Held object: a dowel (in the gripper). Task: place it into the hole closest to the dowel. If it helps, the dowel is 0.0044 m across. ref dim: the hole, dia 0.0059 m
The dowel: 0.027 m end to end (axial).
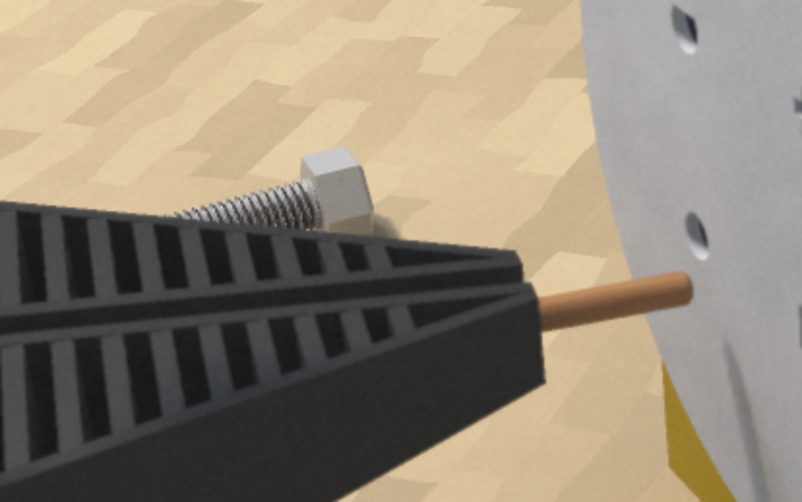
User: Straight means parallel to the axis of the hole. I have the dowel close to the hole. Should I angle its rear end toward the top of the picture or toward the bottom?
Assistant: Bottom
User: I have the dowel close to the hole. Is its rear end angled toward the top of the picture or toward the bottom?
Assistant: Top
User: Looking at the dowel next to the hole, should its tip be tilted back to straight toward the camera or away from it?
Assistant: Its tip should be tilted back away from the camera.
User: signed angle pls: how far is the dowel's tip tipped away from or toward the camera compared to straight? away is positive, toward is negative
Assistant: -8.8°
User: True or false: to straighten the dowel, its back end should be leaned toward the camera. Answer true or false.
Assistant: true
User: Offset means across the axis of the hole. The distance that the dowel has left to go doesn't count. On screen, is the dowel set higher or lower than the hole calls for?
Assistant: lower
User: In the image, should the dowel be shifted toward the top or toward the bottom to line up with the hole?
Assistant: Toward the top
